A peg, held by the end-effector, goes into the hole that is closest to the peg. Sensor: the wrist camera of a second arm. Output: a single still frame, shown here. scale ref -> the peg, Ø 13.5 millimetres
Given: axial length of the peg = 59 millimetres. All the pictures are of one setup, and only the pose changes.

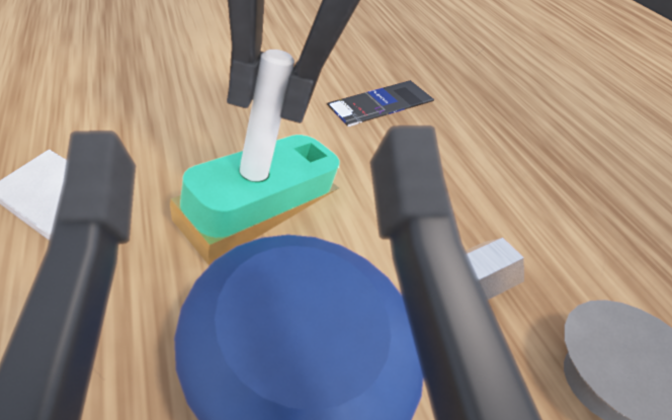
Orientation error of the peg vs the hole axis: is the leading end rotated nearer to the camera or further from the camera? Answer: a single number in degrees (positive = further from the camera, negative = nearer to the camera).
-3

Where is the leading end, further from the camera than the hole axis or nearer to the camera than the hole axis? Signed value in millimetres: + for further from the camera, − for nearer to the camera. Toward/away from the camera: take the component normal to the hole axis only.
-2

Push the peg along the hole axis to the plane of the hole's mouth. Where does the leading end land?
(253, 175)

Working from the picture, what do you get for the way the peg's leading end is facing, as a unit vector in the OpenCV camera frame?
[-0.17, 0.81, 0.56]

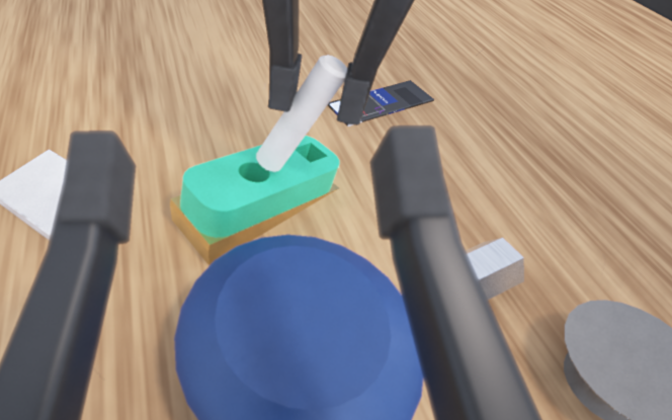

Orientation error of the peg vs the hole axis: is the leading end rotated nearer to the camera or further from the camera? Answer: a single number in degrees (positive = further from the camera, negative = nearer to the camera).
3

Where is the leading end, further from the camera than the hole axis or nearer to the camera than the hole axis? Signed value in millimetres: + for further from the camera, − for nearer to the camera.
4

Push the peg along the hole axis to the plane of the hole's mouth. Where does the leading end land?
(265, 169)

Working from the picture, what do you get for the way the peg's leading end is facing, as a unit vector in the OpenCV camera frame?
[-0.43, 0.65, 0.62]

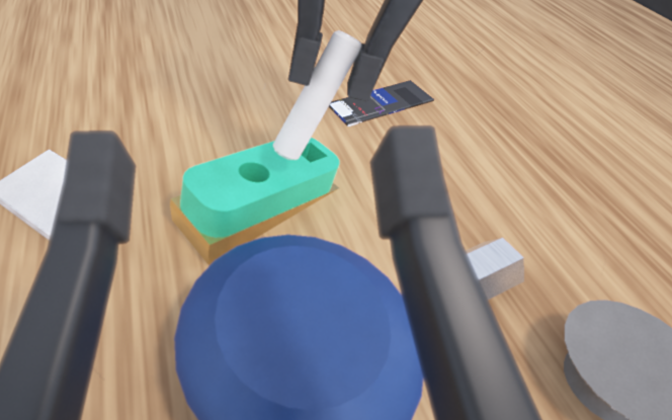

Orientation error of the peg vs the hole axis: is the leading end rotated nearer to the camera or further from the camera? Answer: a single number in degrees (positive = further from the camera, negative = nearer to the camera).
-15

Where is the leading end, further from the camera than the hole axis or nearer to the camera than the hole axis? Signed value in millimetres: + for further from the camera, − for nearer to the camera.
5

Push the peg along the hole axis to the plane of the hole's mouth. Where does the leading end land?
(279, 171)

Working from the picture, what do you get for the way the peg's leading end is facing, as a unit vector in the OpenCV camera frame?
[-0.44, 0.82, 0.38]

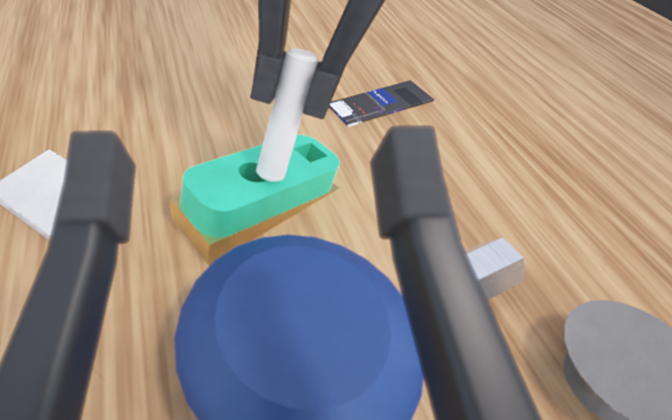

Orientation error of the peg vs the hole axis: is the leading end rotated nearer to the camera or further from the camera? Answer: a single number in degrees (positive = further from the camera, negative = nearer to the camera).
-10

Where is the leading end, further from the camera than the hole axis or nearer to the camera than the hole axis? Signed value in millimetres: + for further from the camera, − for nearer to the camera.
-2

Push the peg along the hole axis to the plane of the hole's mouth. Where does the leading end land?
(269, 177)

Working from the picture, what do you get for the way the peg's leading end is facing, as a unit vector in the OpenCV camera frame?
[-0.21, 0.86, 0.46]

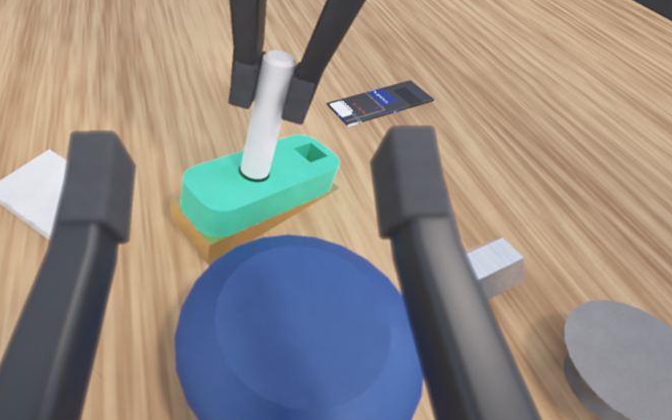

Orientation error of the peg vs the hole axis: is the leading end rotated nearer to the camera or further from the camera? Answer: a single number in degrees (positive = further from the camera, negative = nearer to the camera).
0

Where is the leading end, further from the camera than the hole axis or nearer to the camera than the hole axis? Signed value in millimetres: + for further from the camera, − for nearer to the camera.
0

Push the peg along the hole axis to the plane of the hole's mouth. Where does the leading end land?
(254, 172)

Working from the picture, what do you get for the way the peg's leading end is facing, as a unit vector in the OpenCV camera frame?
[-0.17, 0.78, 0.60]
